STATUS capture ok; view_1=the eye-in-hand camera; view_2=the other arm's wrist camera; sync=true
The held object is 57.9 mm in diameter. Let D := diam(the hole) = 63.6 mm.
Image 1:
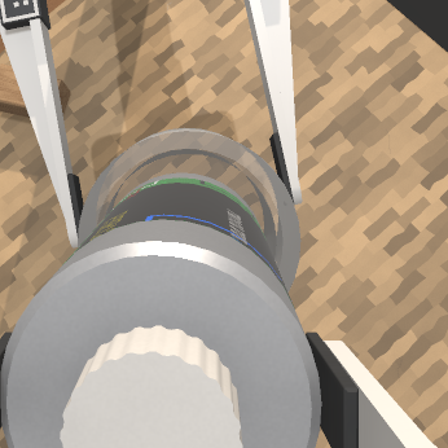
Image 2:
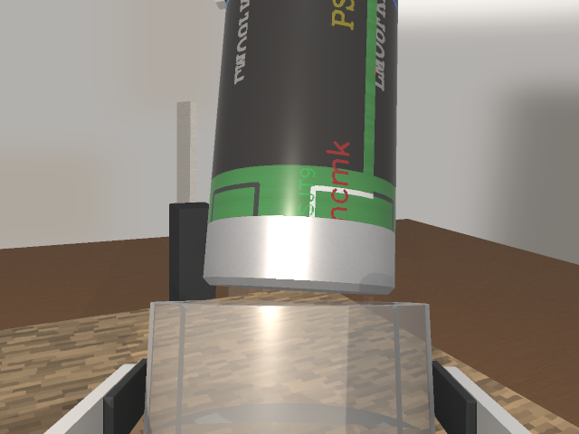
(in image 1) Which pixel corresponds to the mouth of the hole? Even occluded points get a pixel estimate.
[188, 242]
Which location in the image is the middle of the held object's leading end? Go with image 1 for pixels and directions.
[183, 253]
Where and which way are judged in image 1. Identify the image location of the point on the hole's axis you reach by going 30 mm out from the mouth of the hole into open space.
[190, 260]
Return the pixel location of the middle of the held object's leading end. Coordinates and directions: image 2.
[297, 289]
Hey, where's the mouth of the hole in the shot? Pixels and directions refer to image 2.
[289, 302]
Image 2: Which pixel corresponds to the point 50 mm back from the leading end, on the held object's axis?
[305, 134]
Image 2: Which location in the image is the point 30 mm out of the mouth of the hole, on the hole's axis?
[289, 204]
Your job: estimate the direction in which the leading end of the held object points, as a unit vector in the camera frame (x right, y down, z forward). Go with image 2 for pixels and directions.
[-0.05, 0.98, -0.18]
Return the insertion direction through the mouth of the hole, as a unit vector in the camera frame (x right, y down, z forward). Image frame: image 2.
[-0.01, 0.98, -0.17]
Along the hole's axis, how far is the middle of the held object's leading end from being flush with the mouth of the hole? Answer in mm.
3.8 mm
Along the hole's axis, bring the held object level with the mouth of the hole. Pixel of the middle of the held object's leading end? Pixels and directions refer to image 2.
[297, 302]
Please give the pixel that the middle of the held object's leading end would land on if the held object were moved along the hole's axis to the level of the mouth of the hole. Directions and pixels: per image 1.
[182, 251]
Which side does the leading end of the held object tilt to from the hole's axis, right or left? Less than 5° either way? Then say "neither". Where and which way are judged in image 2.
neither
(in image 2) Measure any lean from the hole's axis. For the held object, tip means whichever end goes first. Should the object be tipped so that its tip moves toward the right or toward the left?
Its tip should move toward the right.
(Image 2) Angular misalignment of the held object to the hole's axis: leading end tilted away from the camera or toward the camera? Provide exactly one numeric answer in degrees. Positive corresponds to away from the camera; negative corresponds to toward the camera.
0
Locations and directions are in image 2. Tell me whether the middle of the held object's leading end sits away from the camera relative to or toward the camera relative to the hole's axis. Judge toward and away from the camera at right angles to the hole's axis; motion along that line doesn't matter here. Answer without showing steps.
away
